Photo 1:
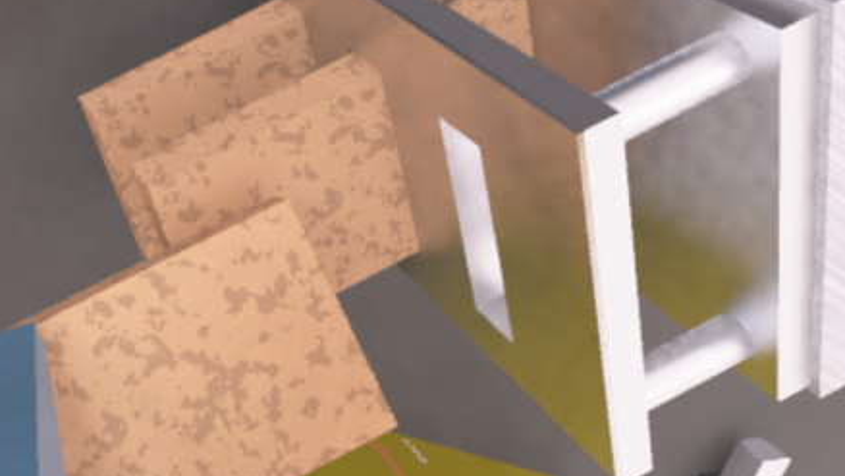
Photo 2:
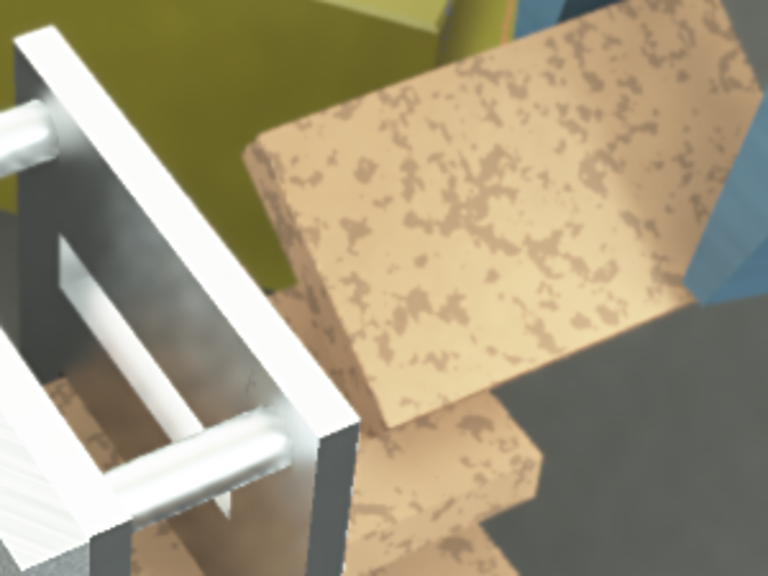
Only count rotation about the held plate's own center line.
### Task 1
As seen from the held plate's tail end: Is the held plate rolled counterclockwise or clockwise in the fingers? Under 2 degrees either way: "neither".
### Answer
counterclockwise
